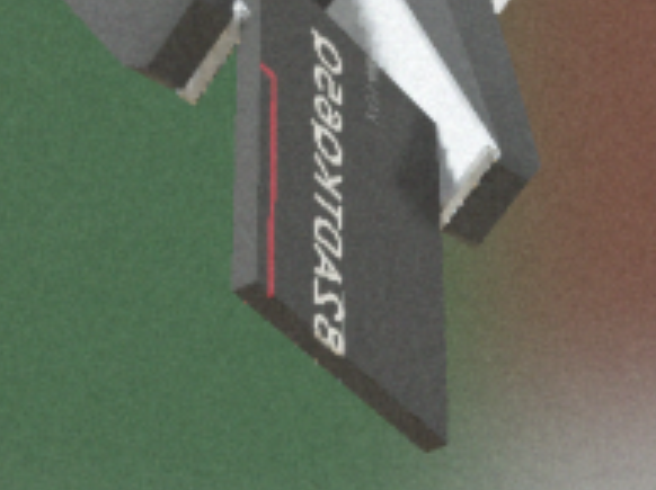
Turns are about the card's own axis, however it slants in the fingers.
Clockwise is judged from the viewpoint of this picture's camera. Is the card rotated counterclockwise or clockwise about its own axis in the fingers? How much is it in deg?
Clockwise, 16 degrees
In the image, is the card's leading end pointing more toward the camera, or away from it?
Toward
